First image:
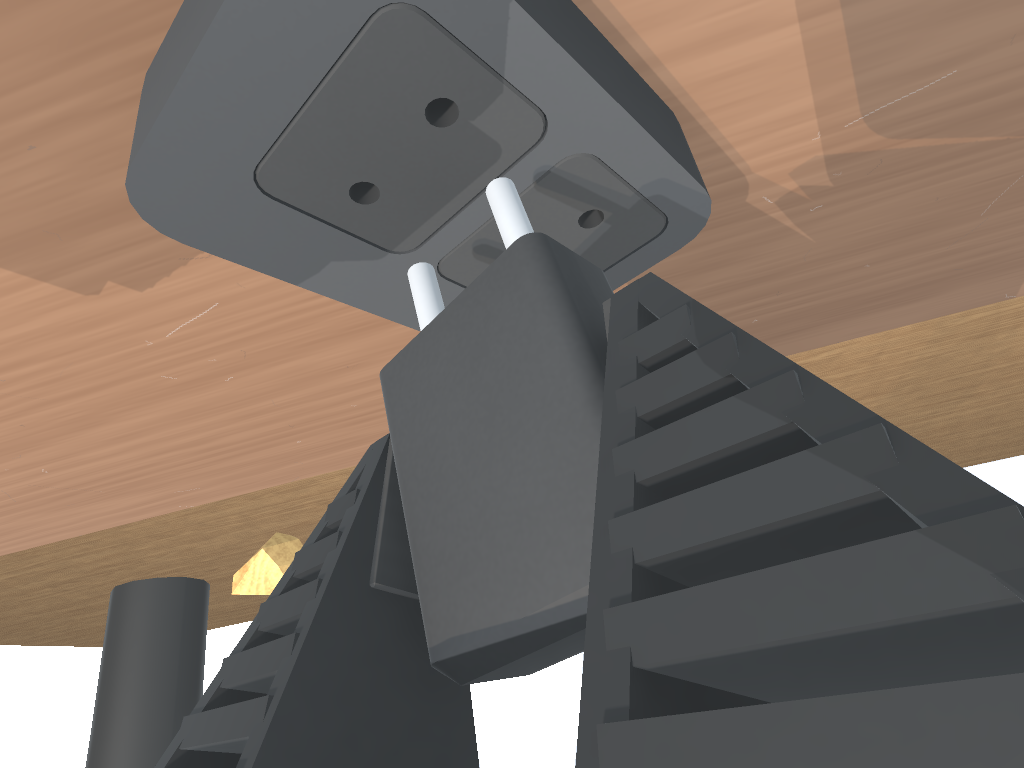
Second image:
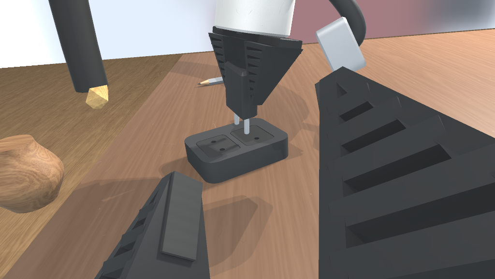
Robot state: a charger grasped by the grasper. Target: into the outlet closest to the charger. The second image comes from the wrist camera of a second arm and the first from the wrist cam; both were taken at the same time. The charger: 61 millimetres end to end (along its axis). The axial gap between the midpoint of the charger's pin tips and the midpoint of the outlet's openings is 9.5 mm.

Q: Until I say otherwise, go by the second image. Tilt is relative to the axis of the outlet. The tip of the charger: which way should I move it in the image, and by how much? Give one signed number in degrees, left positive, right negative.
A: -4°
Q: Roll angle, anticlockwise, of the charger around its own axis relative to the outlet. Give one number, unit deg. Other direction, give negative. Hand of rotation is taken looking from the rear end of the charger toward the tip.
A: 0
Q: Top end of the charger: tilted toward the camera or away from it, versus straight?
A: Toward
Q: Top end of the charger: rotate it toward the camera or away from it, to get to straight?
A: Away
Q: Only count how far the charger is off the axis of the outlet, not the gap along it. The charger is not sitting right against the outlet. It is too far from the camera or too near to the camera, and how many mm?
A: Too near to the camera, by 4.5 mm.
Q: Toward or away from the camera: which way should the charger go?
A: Away from the camera
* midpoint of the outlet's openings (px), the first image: (401, 155)
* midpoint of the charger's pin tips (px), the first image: (457, 231)
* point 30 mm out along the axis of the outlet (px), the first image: (418, 322)
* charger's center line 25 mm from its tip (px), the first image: (497, 358)
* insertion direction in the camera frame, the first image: [-0.16, -0.88, 0.45]
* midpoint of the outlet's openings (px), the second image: (251, 134)
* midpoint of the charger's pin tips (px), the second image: (241, 128)
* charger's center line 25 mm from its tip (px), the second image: (241, 104)
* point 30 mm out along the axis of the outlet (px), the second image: (249, 105)
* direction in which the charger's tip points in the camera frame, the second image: [0.00, 0.83, 0.55]
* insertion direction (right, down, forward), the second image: [0.08, 0.89, 0.44]
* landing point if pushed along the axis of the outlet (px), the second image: (242, 137)
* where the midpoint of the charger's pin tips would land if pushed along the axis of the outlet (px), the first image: (450, 185)
